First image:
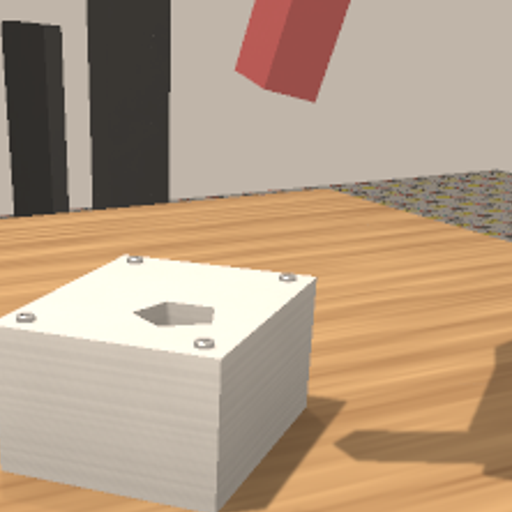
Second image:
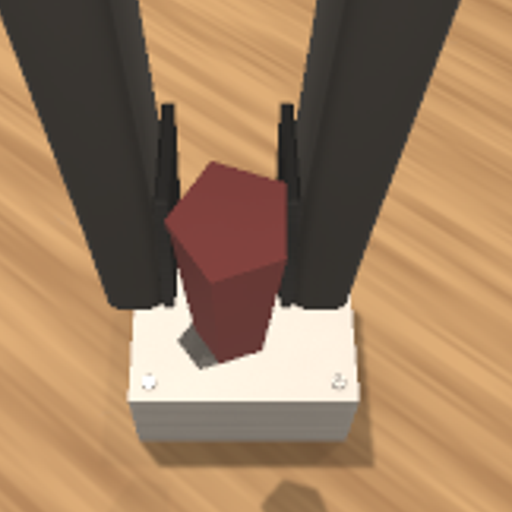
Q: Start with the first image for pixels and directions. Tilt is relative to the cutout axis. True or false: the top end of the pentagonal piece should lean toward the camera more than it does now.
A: False
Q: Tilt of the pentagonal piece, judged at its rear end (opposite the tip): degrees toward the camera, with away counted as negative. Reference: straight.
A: 6°
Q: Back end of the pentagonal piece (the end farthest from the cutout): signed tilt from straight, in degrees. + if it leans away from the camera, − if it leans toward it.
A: -6°
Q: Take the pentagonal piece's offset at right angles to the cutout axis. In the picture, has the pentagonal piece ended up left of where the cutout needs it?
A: No
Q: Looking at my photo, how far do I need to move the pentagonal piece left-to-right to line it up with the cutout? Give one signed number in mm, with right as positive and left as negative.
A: -18.6 mm
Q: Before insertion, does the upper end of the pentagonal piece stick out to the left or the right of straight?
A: right
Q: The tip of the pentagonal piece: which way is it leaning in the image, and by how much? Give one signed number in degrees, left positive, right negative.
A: 16°
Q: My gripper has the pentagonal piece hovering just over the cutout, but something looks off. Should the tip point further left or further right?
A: Further right.
